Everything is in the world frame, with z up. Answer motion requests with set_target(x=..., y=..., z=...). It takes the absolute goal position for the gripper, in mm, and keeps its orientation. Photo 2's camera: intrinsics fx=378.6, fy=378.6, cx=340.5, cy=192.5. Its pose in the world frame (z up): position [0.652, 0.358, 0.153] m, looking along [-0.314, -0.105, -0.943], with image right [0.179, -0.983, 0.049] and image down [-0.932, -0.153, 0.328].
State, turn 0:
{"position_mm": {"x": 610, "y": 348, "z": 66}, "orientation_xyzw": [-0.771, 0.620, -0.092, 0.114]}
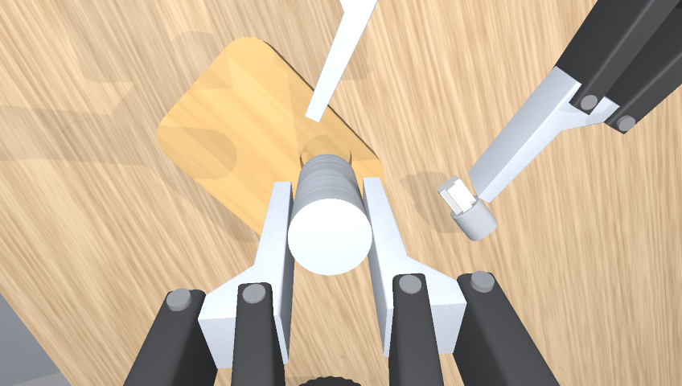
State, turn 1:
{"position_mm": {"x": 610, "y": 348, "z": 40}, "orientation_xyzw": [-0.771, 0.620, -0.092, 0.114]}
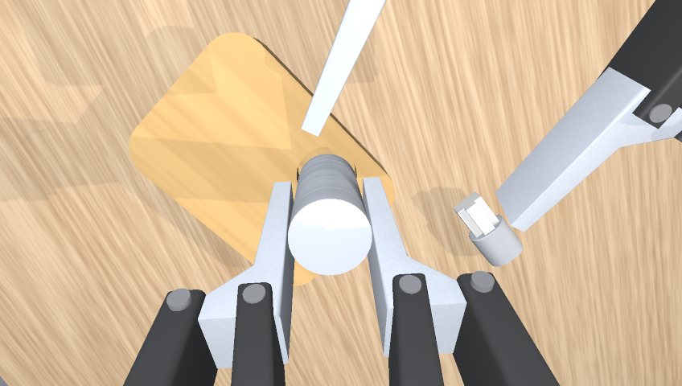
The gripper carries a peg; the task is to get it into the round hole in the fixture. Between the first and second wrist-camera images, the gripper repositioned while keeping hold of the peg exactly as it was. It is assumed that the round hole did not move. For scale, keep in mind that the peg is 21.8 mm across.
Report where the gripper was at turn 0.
{"x": 610, "y": 348, "z": 66}
